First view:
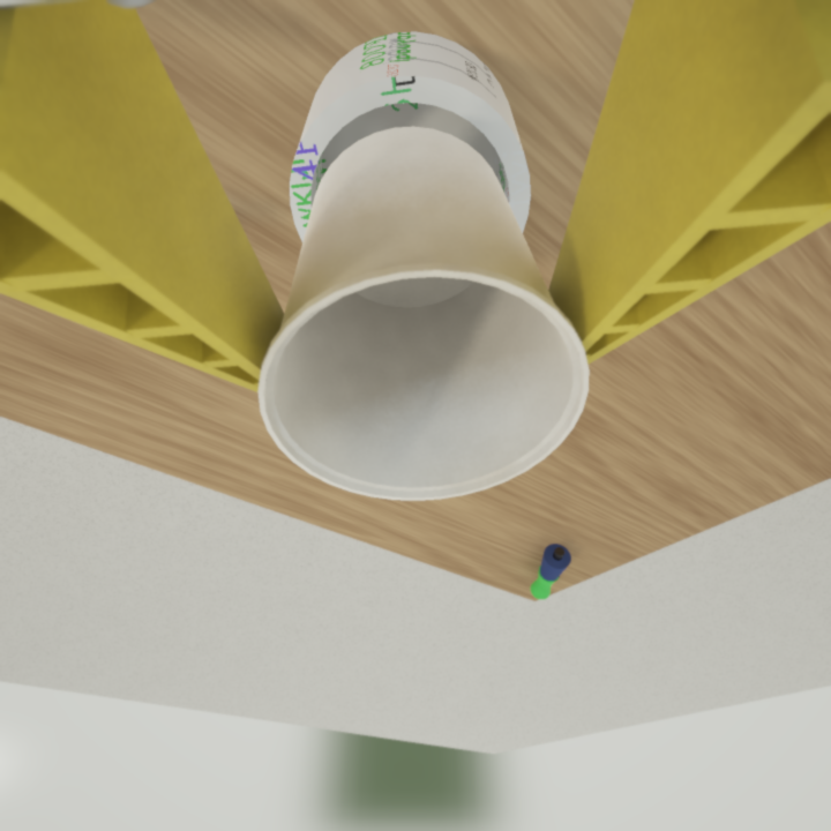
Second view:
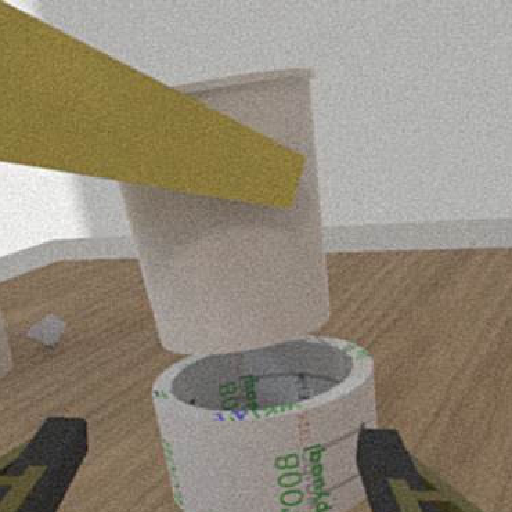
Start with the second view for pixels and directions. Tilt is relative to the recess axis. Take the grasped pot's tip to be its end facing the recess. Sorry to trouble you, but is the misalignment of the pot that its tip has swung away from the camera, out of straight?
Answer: No

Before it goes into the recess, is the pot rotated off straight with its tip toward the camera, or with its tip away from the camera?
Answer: It's rotated with its tip toward the camera.

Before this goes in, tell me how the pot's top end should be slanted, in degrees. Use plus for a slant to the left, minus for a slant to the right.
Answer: -2°

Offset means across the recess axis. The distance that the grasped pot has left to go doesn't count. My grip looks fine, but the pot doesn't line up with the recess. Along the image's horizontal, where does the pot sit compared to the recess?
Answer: To the left of it.
